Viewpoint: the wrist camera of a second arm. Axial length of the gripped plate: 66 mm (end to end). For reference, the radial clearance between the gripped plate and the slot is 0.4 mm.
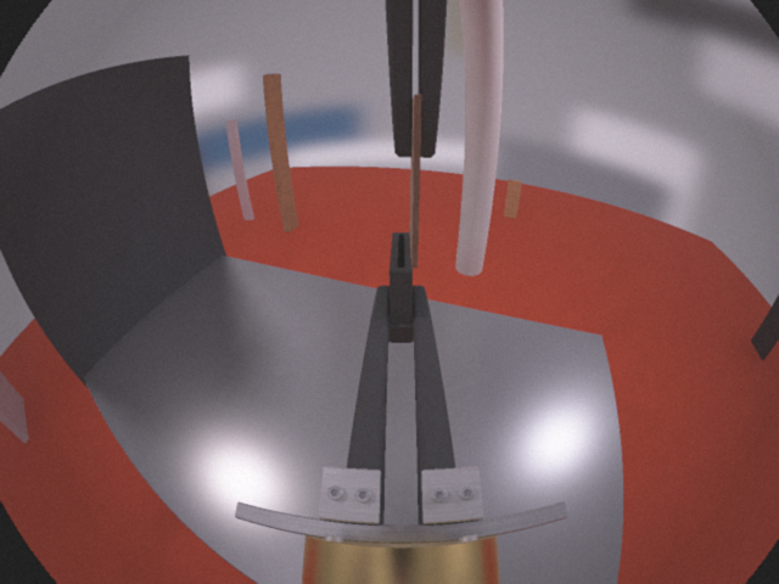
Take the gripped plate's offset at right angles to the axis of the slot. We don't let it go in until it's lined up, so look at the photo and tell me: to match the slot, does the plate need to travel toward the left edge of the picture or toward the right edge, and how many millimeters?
Toward the left edge, 5.5 mm
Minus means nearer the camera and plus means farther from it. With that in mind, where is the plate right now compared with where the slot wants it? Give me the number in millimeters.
-4.5 mm
